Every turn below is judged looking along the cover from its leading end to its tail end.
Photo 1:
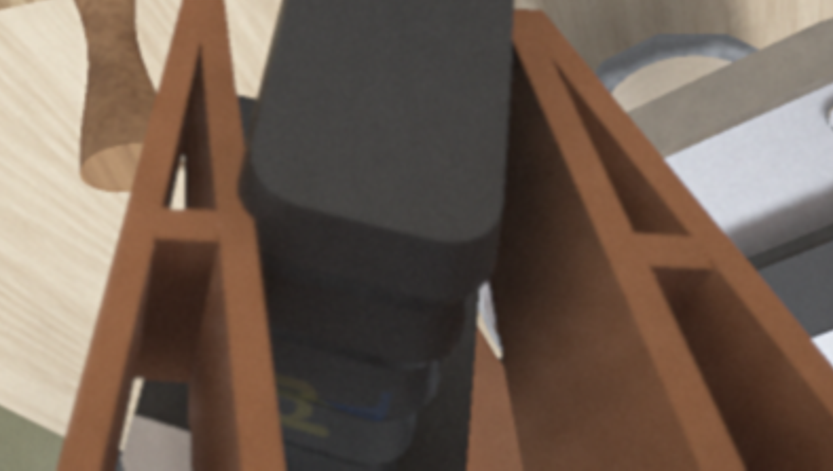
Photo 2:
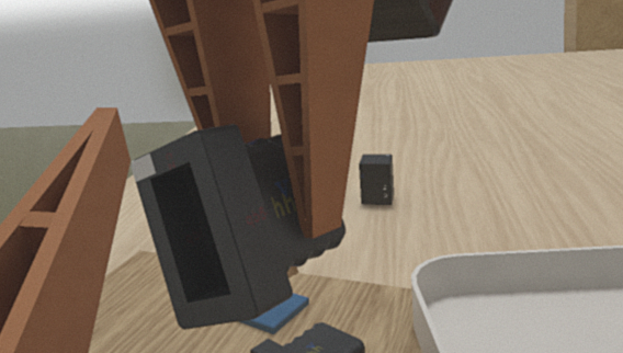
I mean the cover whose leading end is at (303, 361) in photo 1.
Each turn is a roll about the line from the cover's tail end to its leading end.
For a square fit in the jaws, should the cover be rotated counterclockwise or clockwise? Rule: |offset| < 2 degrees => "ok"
clockwise
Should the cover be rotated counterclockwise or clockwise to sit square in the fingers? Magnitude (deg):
15.3 degrees clockwise
